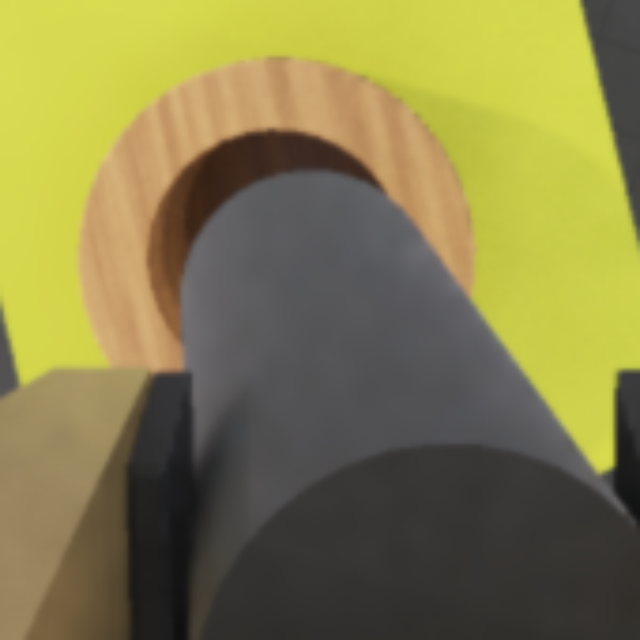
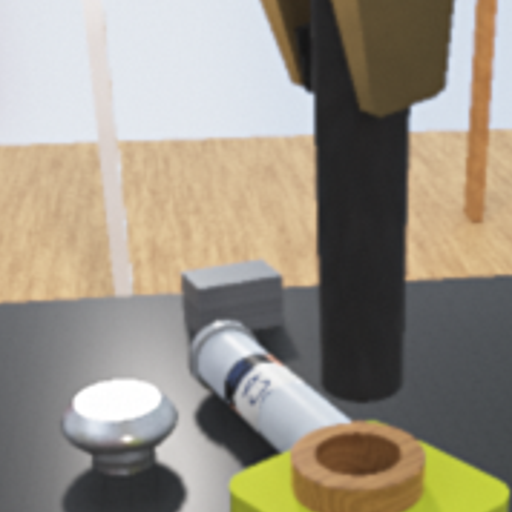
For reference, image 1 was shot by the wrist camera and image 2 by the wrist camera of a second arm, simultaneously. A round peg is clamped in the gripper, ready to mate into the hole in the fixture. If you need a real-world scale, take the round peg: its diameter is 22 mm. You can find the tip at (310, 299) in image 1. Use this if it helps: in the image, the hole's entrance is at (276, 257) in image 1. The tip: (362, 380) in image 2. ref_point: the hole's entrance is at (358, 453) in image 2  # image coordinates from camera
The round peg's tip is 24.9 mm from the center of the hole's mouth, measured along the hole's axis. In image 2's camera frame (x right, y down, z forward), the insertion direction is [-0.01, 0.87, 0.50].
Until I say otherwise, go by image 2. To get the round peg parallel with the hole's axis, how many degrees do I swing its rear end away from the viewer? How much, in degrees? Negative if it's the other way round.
6

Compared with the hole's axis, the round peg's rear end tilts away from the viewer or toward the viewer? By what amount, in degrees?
6° toward

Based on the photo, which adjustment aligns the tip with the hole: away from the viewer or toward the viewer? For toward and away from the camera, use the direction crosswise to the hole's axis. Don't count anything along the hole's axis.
away

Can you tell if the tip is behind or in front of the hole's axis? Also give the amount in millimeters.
4 mm in front

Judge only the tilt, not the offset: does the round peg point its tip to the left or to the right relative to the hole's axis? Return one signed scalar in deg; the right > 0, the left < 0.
0

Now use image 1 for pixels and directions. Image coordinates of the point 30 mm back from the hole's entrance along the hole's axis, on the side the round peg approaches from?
(260, 290)

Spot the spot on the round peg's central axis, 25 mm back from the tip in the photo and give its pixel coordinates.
(329, 355)

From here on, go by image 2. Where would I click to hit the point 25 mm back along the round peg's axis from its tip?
(362, 296)

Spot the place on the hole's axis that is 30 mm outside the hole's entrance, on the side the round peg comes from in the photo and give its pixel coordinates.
(358, 356)

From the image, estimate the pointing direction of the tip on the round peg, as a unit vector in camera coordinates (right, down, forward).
[0.00, 0.81, 0.59]

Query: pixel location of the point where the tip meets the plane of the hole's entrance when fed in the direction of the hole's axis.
(361, 460)

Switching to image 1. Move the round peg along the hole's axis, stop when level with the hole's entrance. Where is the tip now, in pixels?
(318, 271)

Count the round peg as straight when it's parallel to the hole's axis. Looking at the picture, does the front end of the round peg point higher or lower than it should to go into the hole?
higher

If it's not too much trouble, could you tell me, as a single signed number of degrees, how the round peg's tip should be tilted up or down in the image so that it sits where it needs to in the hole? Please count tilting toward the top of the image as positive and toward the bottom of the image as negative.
-3°
